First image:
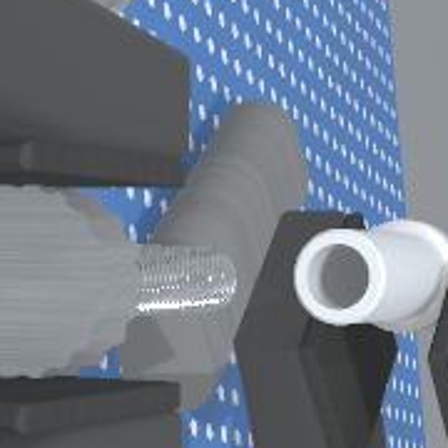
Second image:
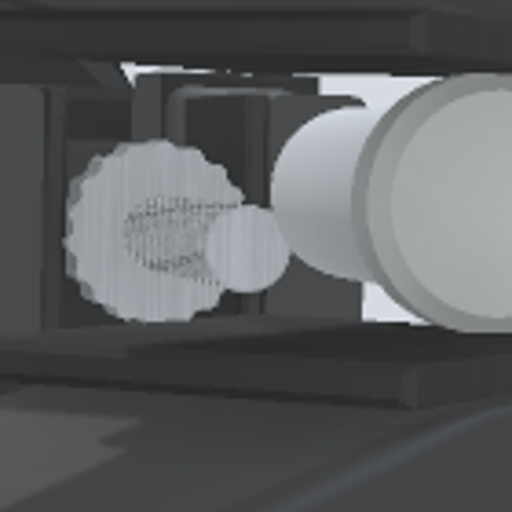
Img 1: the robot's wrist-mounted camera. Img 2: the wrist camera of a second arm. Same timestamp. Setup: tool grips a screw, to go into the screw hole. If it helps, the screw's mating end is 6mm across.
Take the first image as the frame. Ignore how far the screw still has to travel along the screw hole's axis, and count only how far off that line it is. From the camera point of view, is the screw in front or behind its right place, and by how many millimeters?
Behind, 4.3 mm
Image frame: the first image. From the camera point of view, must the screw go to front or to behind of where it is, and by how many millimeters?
To front, 4.3 mm
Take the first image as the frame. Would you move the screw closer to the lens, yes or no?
Yes
